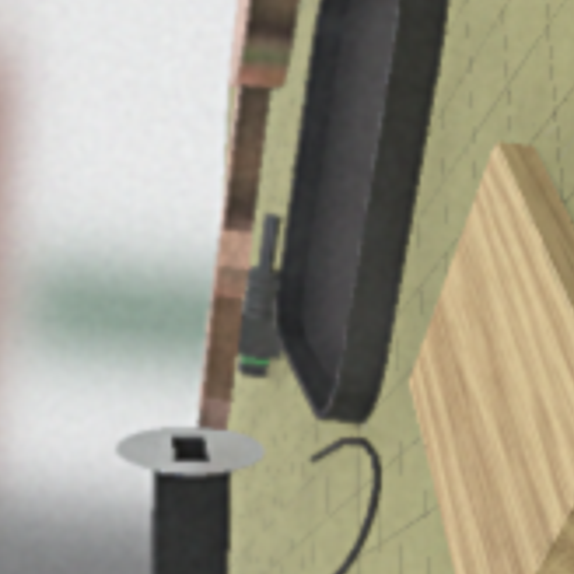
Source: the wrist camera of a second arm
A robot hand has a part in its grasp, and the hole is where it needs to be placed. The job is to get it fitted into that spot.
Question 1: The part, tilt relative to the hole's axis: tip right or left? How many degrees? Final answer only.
Left, 6 degrees
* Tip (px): [211, 426]
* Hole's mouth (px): [189, 449]
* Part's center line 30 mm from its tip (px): [259, 42]
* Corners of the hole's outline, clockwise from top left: [170, 436], [204, 436], [210, 462], [174, 462]
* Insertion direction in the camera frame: [0.00, 0.98, 0.21]
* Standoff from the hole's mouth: 2.0 mm
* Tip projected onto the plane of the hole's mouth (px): [211, 450]
